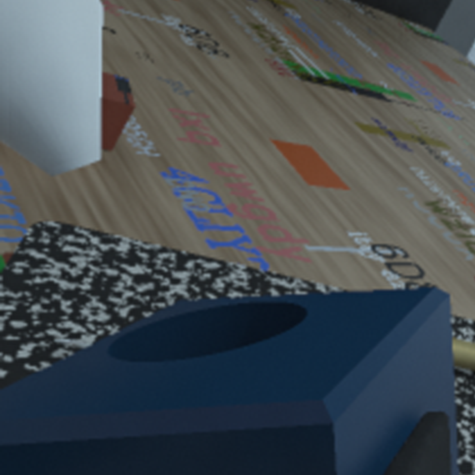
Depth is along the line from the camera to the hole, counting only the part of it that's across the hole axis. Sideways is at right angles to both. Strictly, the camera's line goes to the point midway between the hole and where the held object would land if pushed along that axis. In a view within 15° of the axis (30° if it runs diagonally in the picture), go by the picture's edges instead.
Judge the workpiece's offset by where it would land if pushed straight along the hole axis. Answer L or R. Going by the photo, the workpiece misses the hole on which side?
L
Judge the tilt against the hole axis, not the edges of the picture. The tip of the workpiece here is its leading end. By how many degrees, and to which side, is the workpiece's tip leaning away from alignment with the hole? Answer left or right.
19 degrees, right
